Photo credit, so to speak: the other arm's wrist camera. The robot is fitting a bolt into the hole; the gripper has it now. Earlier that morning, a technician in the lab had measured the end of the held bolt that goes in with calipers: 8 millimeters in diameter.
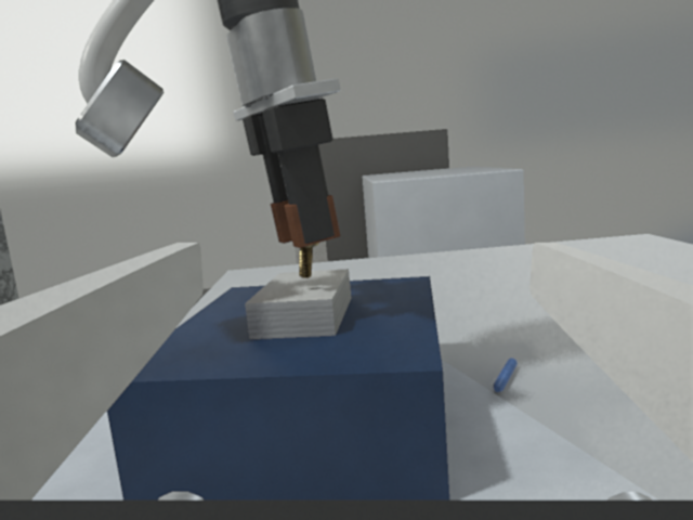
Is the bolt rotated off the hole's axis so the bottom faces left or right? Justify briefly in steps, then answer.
Bottom at (305, 275)
10 mm back along its center line: (305, 261)
If it were straight, that would be at (303, 259)
The difference has a component of 2.2 px right
At about 1.68 px/mm, that's 2.2 / 1.68 = 1.3 mm
Its top leans asin(1.3 / 10) = 7° that way, so its bottom points left
Answer: Left

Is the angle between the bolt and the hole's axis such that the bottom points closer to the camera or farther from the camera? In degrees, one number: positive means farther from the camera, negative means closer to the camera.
+19

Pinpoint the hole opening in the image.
(315, 287)

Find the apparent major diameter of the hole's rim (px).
16

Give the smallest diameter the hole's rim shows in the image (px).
3

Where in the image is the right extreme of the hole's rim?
(323, 286)

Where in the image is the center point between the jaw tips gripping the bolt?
(308, 239)

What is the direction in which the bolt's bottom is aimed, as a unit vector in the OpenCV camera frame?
[-0.08, 0.87, 0.49]

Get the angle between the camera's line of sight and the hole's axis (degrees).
77

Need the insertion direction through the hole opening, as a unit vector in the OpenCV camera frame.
[0.08, 0.98, 0.20]

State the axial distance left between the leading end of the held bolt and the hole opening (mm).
6.3

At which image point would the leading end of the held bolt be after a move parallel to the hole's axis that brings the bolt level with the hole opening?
(306, 285)

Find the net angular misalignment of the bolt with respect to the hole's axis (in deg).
20
